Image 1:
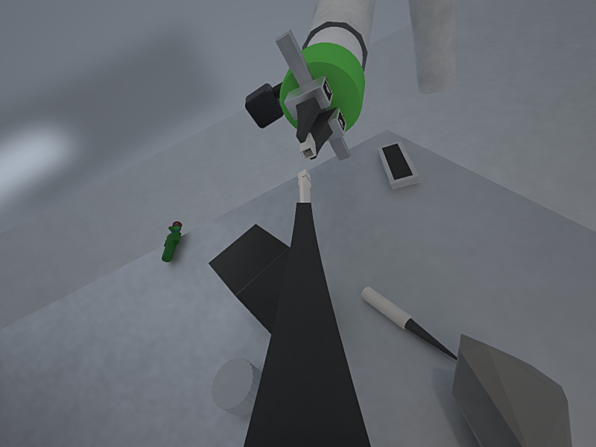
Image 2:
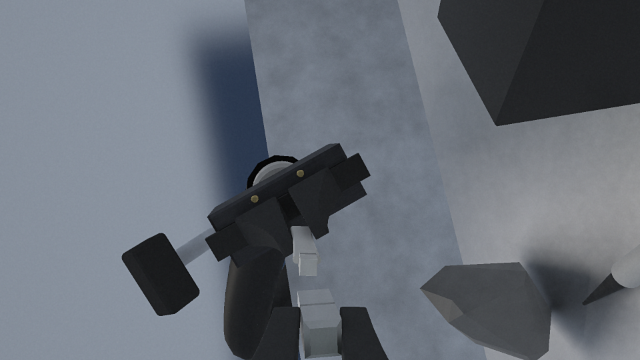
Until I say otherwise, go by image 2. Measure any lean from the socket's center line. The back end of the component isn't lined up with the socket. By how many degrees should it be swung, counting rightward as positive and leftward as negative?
-2°

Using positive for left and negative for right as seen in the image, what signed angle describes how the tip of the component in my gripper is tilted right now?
2°

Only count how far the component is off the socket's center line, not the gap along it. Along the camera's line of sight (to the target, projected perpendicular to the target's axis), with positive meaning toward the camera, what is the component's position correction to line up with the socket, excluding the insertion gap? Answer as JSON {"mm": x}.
{"mm": -3.6}

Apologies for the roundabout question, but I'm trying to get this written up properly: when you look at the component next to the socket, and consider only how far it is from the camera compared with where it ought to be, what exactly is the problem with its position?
It's too close to the camera

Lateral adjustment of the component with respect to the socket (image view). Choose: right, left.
Left
